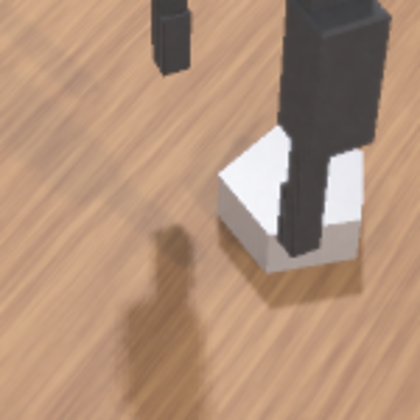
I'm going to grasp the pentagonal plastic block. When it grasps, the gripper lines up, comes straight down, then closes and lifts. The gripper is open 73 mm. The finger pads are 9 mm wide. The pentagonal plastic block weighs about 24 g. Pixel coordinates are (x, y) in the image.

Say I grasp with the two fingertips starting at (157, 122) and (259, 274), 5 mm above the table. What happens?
A finger catches its edge, and pushes it aside.
